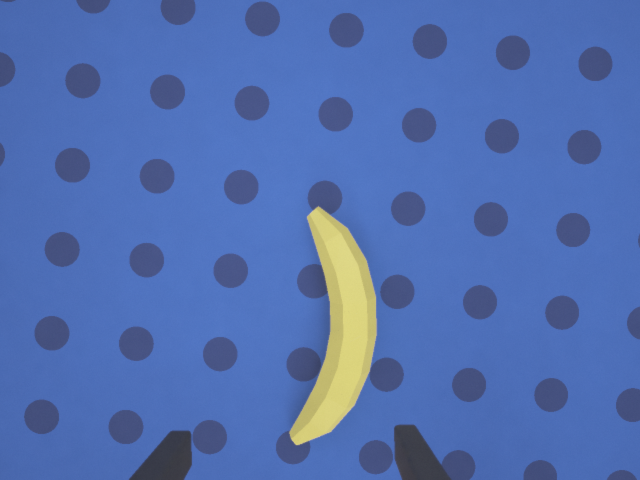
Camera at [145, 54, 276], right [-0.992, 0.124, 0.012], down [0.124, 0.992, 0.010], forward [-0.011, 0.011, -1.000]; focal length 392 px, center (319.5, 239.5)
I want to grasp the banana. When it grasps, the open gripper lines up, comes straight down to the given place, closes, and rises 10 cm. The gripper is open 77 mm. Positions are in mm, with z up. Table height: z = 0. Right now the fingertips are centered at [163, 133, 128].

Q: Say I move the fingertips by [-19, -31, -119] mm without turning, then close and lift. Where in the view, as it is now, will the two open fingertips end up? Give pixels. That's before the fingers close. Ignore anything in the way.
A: [268, 306] and [381, 303]

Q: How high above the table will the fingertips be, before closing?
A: 9 mm

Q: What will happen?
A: It's held firmly, and lifts cleanly.

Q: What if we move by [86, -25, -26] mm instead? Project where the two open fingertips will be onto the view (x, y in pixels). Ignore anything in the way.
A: [10, 386] and [185, 382]

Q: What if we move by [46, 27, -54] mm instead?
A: [143, 454] and [292, 450]

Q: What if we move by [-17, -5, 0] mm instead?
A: [233, 429] and [435, 424]

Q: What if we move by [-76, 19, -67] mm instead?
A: [371, 399] and [509, 395]

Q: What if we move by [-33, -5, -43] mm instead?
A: [284, 382] and [441, 378]

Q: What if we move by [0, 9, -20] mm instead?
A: [209, 443] and [387, 438]

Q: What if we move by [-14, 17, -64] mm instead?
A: [258, 412] and [399, 409]
